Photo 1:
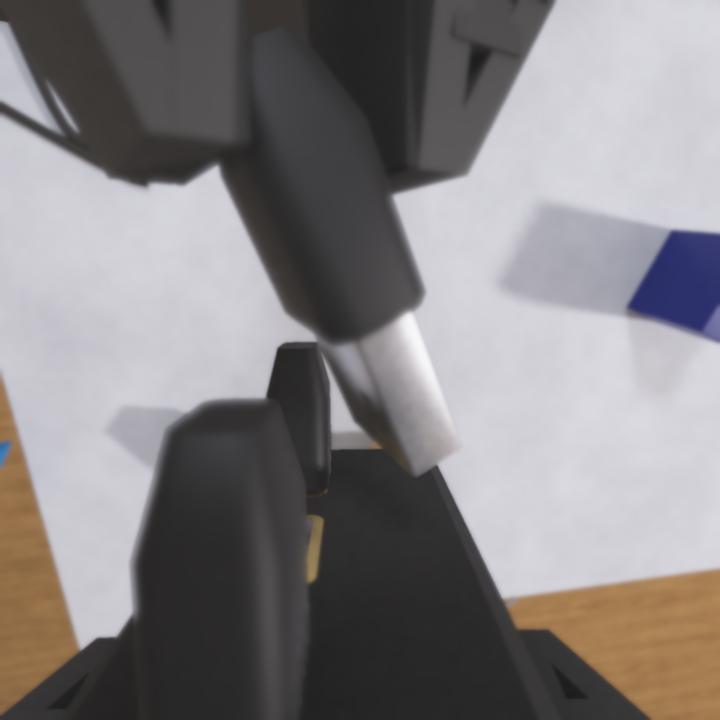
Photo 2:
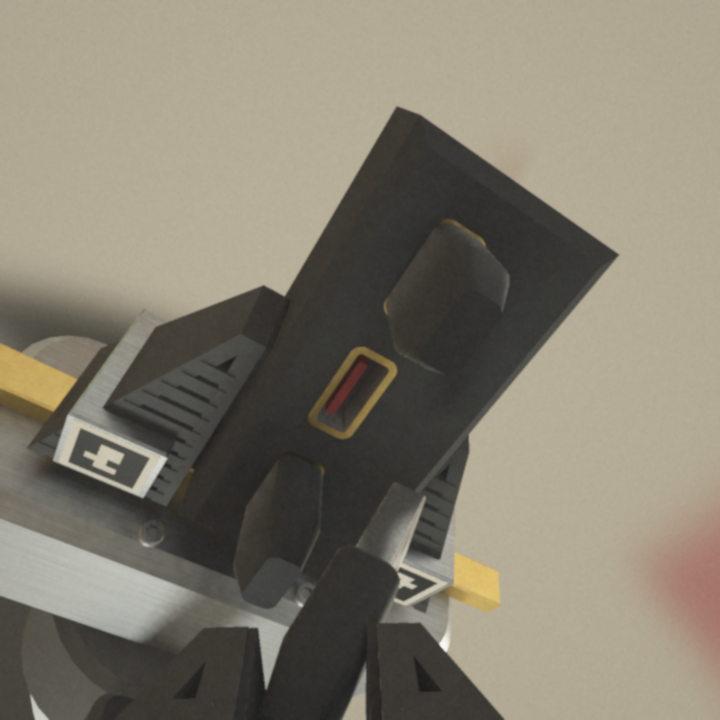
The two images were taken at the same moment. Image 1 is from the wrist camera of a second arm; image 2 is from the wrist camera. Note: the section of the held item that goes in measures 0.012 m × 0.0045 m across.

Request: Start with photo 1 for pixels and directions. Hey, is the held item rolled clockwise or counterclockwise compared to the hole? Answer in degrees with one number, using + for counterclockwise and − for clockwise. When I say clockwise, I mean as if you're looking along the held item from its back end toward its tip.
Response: 20
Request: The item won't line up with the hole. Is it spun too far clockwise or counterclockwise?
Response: It's spun 20° too far counterclockwise.
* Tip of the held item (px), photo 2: (400, 518)
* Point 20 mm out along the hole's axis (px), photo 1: (276, 343)
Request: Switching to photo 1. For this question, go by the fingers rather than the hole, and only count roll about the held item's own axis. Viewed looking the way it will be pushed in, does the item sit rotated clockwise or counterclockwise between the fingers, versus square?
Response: clockwise
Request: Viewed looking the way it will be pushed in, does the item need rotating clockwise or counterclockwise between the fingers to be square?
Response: counterclockwise
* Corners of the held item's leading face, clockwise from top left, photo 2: (394, 479), (427, 495), (406, 554), (376, 539)
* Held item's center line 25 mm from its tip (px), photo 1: (277, 133)
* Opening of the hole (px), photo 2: (351, 394)
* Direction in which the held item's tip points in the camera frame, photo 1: [0.36, 0.84, 0.39]
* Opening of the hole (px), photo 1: (283, 546)
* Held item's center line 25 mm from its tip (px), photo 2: (305, 696)
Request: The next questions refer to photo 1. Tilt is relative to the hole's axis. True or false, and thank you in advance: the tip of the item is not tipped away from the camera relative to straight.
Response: False
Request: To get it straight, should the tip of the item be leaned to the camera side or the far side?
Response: Lean it 17° to the camera side.
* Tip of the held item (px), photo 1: (403, 434)
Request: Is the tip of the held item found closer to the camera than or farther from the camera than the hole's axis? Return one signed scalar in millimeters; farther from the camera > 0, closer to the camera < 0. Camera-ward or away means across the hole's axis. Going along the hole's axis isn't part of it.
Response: -7
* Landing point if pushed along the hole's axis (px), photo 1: (403, 578)
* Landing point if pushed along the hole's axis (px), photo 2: (392, 458)
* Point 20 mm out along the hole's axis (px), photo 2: (354, 486)
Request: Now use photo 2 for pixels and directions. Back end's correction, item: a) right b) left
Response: a
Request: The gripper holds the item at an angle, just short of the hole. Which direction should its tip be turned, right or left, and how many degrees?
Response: Left, 27 degrees
